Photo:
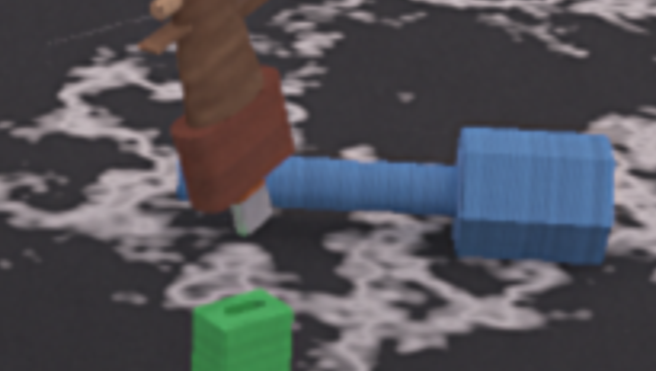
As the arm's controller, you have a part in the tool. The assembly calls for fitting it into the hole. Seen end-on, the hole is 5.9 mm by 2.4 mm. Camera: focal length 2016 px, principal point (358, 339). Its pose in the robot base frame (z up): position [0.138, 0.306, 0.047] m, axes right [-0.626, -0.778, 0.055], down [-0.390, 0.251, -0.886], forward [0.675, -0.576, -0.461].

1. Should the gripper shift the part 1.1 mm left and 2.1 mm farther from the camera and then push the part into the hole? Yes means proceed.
No. Swing the part's upper end 13 deg right and 9 deg farther from the camera, pivoting on its tip. Roll it 14 deg clockwise, as seen from its upper end. Then make that move, and guide it straight in.

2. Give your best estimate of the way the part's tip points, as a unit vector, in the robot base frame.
[-0.01, -0.27, -0.96]

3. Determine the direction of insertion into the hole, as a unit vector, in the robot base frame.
[0.00, 0.00, -1.00]

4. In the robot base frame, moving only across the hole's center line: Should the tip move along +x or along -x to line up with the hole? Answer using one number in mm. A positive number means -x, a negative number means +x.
-2.4

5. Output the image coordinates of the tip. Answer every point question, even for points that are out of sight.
(254, 222)

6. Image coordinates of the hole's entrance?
(243, 306)

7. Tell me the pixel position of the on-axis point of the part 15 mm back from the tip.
(228, 114)

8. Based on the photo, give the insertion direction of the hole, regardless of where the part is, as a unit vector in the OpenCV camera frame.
[-0.06, 0.89, 0.46]

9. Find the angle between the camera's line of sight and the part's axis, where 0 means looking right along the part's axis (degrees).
58

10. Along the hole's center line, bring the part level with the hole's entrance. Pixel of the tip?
(251, 314)

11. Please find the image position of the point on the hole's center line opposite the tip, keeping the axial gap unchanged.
(246, 214)

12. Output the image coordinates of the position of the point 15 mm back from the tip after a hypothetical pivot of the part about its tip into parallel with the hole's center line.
(259, 103)

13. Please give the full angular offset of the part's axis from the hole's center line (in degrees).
16
